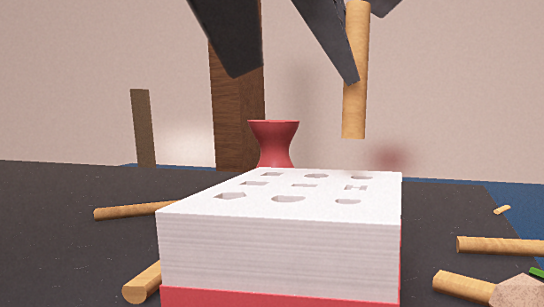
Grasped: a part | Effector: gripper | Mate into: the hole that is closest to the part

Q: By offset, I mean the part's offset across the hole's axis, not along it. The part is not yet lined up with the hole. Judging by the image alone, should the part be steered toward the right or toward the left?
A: Toward the right
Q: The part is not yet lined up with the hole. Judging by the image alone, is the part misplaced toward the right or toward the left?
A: Toward the left
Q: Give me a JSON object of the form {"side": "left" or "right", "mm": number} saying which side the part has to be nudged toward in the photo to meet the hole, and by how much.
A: {"side": "right", "mm": 7.3}
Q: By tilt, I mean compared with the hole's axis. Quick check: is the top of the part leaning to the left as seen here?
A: No.
